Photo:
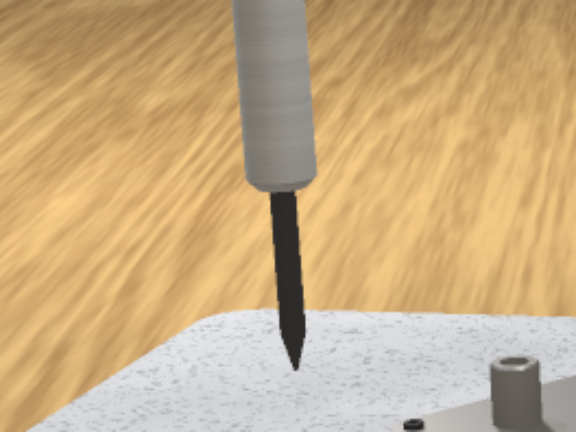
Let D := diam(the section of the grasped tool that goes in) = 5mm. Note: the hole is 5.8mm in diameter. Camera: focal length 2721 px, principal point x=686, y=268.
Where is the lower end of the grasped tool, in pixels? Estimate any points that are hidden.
x=296, y=370

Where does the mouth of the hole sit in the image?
x=514, y=361

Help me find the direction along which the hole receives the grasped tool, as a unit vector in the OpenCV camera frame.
[0.04, 0.97, 0.24]

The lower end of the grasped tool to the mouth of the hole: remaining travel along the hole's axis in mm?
1.4 mm

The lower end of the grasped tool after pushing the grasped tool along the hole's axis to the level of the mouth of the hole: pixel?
x=296, y=377

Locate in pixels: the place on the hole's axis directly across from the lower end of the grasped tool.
x=513, y=354

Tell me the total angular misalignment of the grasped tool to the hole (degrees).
1
